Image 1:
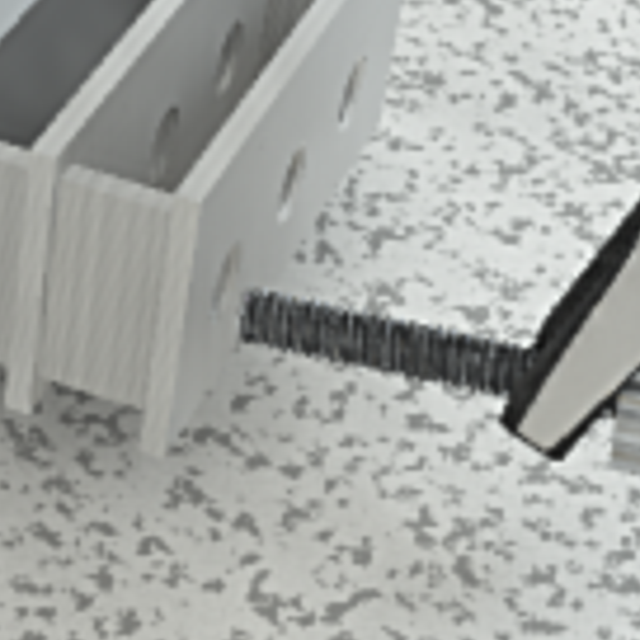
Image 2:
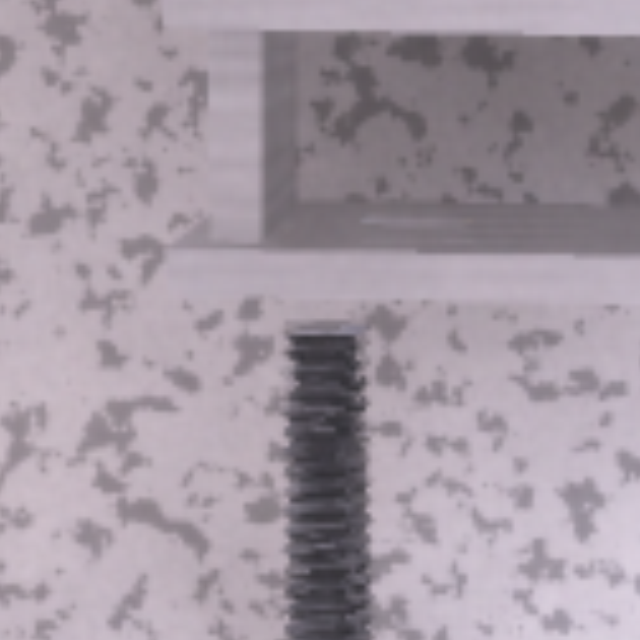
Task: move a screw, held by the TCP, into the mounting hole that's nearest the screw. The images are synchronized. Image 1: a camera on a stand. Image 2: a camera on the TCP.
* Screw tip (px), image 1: [244, 313]
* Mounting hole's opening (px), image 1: [226, 282]
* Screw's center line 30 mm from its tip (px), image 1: [542, 378]
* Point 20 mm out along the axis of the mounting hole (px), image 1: [414, 341]
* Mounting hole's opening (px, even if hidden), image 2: [417, 262]
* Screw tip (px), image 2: [325, 323]
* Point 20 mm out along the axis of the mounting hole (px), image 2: [414, 562]
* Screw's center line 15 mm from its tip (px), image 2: [328, 554]
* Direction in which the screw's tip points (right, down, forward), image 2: [0.00, -0.99, -0.10]
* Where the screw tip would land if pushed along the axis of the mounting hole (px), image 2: [325, 263]
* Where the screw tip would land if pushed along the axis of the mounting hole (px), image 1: [207, 302]
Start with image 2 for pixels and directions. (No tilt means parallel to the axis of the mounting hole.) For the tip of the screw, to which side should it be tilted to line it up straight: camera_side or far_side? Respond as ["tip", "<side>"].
["tip", "camera_side"]
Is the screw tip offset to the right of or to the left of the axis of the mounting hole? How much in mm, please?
Left, 6 mm
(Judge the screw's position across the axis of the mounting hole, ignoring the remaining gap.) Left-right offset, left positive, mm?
6 mm
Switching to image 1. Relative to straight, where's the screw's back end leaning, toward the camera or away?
It's leaning toward the camera.
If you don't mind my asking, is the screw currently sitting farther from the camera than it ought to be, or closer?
closer
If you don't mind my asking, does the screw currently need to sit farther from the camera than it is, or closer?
farther
